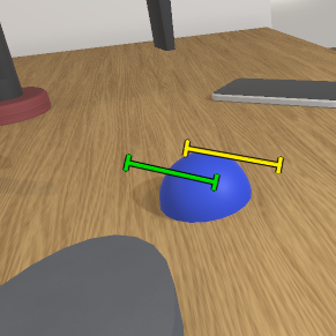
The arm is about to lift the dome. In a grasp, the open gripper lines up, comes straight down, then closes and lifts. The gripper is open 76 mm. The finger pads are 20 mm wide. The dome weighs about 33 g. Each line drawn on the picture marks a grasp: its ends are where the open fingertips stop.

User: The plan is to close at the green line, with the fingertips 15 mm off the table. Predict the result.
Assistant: A finger hits the dome on the way in.
